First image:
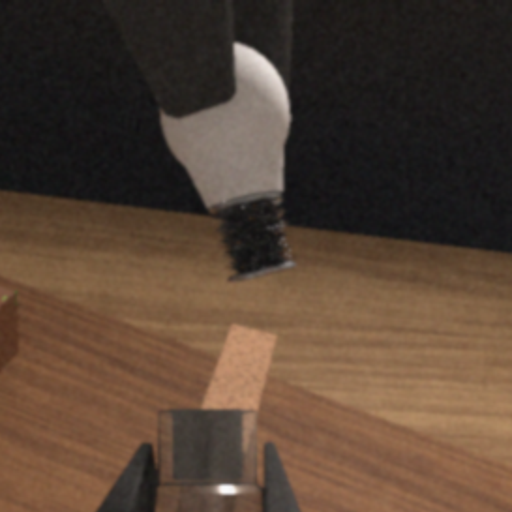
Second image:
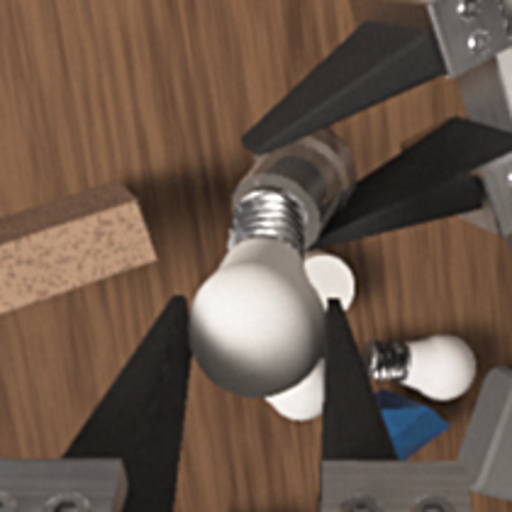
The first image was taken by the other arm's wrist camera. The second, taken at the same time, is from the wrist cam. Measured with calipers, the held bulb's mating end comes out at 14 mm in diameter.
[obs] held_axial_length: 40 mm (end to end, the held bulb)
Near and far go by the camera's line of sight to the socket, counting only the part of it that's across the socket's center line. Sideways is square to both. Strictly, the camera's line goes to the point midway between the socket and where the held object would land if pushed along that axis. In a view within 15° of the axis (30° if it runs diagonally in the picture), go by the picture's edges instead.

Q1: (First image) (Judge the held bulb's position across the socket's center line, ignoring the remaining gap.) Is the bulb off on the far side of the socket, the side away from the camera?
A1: No
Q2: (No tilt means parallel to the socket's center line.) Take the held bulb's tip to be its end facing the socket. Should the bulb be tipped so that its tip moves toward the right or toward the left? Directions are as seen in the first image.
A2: Its tip should move toward the left.
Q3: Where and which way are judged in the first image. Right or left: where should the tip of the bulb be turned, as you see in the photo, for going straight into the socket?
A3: left
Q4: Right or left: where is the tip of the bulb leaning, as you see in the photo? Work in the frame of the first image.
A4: right
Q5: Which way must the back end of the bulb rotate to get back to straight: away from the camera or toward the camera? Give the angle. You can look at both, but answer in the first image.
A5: Away from the camera, 12°
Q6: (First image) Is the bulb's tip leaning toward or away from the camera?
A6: It's leaning away from the camera.
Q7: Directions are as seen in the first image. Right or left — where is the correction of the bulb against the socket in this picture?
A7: Left
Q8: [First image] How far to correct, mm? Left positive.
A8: 11 mm
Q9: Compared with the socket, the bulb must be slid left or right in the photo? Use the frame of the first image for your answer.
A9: Left
